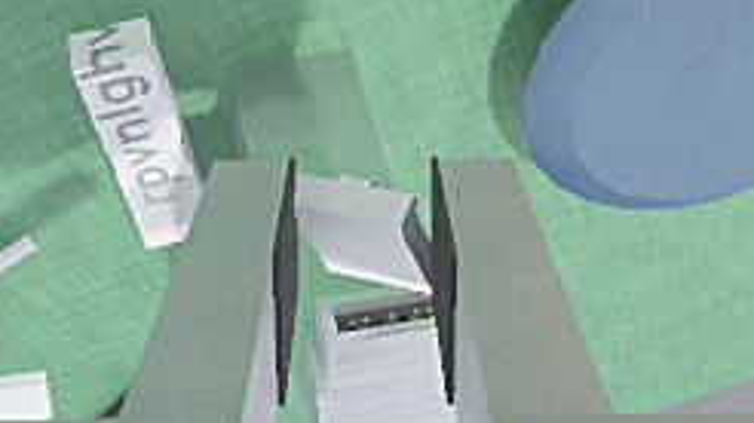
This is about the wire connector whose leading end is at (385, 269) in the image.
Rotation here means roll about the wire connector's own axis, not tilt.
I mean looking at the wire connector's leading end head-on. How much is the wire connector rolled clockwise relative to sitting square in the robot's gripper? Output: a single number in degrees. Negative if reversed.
-22.8
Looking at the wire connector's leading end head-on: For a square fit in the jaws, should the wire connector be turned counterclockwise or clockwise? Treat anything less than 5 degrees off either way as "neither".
clockwise
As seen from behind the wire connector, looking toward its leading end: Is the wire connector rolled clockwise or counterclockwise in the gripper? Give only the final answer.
clockwise
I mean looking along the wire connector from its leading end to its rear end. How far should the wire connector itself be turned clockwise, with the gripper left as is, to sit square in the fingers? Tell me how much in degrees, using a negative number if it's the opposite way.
22.8
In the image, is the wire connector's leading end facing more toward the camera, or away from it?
away
